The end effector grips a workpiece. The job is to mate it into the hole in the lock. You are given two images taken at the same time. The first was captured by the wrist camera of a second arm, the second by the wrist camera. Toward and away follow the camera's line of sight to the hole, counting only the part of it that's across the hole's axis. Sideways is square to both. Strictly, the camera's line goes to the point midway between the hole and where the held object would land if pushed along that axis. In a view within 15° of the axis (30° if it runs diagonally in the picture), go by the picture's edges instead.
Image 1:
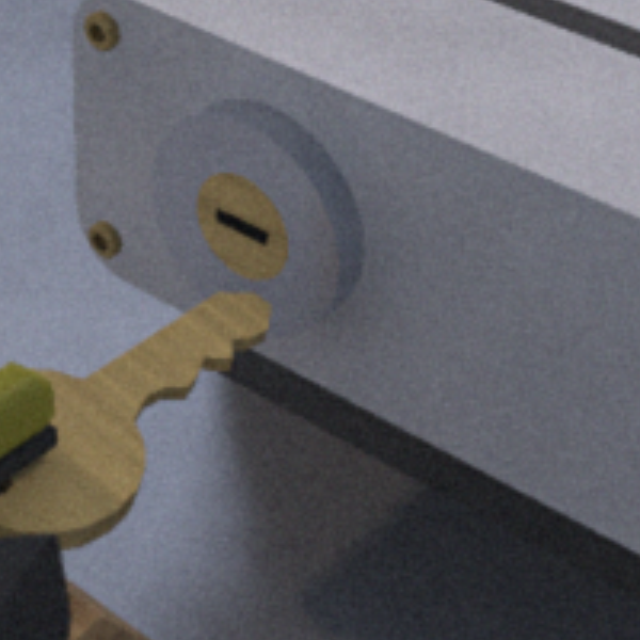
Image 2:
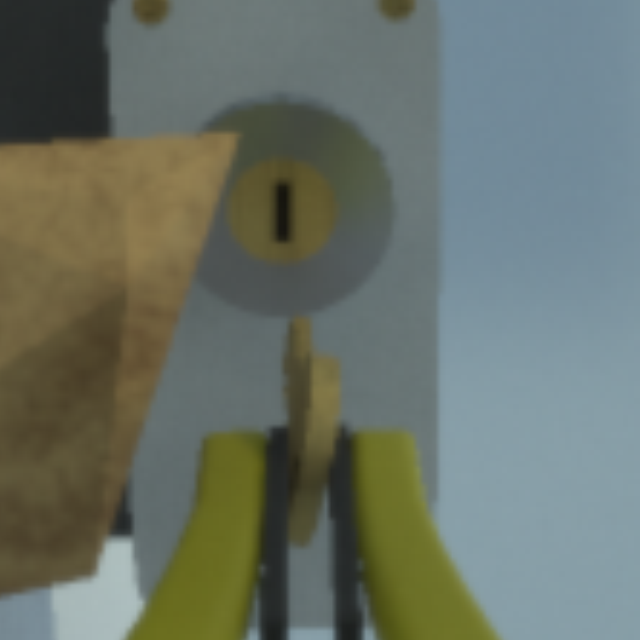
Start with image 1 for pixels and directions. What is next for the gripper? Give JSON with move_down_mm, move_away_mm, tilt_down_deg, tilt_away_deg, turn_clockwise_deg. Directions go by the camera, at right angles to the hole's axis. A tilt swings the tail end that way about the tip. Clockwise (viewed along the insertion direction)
{"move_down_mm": -8.2, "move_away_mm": 8.9, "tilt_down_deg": 1, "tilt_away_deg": 2, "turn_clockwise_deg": -12}

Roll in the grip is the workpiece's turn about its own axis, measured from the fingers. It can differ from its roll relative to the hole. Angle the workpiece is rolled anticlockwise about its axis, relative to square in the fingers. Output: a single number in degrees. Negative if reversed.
-12.3

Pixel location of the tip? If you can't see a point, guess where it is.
[261, 305]

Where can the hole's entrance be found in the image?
[242, 226]

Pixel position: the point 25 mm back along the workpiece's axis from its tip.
[92, 419]

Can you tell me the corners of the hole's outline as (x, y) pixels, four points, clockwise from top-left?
[216, 206], [268, 232], [267, 247], [216, 221]

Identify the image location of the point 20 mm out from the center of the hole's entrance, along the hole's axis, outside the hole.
[117, 308]

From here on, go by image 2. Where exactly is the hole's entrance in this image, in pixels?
[282, 211]

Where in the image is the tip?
[294, 336]

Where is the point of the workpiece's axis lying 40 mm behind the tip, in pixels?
[309, 483]

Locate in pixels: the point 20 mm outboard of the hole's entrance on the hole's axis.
[280, 262]

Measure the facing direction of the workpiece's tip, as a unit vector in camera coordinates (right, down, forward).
[-0.03, -0.29, 0.96]

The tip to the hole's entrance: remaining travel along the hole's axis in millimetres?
11 mm

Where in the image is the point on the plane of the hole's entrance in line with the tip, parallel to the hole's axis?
[294, 304]

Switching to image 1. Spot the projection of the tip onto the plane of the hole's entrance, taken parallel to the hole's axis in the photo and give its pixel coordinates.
[327, 258]
